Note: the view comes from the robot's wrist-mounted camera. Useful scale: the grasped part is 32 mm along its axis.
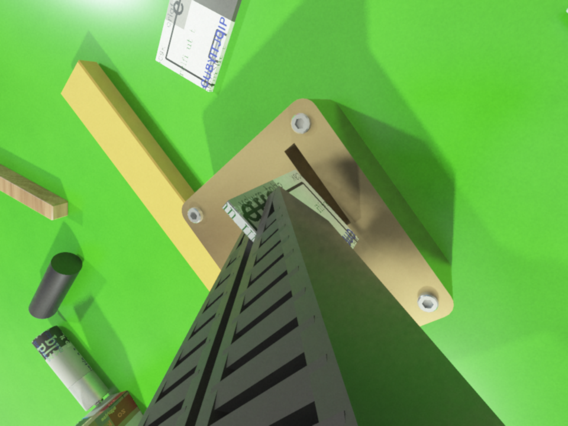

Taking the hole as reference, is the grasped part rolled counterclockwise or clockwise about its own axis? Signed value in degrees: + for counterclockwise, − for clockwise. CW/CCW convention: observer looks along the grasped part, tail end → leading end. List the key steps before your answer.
Across its leading end, its midline runs from (293, 172) to (356, 240)
Matched to the hole, that would run from (297, 168) to (351, 244)
So it's rolled about 8° counterclockwise
Answer: 8

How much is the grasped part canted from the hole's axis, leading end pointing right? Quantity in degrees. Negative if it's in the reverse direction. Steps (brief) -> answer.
Leading end at (324, 206)
10 mm back along its center line: (311, 217)
If it were straight, that would be at (311, 217)
The difference has a component of 0.0 px right
At about 4.12 px/mm, that's 0.0 / 4.12 = 0.0 mm
Its tail end leans asin(0.0 / 10) = 0° that way
Answer: 0

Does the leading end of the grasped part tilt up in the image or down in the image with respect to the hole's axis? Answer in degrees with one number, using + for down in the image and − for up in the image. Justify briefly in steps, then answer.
Leading end at (324, 206)
10 mm back along its center line: (311, 217)
If it were straight, that would be at (311, 217)
The difference has a component of 0.0 px up in the image
At about 4.09 px/mm, that's 0.0 / 4.09 = 0.0 mm
Its tail end leans asin(0.0 / 10) = 0° that way
Answer: 0

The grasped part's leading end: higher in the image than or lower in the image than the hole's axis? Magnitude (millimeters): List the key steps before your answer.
Leading end at (324, 206), hole at (317, 186)
Gap along the axis ≈ 3.1 mm
Pushed straight in, it lands at (328, 203)
Its miss has a component of 15.1 px down in the image
Scale that way ≈ 3.66 px/mm
Offset = 15.1 / 3.66 = 4.1 mm
Answer: 4.1 mm lower

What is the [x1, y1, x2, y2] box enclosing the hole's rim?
[284, 142, 351, 229]

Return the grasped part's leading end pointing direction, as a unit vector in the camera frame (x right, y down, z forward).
[0.39, -0.29, 0.87]

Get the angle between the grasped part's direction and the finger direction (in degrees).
29

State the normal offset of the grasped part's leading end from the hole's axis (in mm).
5.2
